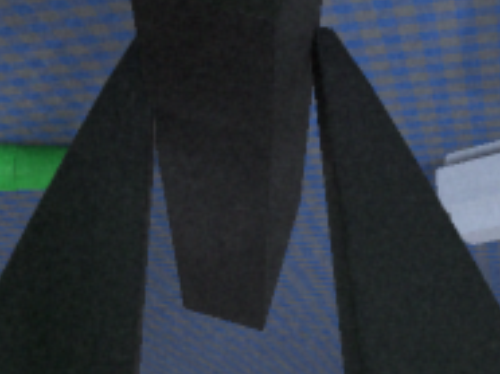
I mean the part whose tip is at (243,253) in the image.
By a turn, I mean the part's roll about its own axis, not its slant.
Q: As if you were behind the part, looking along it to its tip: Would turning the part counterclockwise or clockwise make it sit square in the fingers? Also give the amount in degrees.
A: Counterclockwise, 16°

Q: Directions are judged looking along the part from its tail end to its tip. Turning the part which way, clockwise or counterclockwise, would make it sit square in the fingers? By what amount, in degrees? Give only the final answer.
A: Counterclockwise, 16°

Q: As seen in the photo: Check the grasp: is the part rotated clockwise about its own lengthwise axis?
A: Yes

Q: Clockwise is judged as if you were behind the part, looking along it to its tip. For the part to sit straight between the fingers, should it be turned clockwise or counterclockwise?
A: Counterclockwise
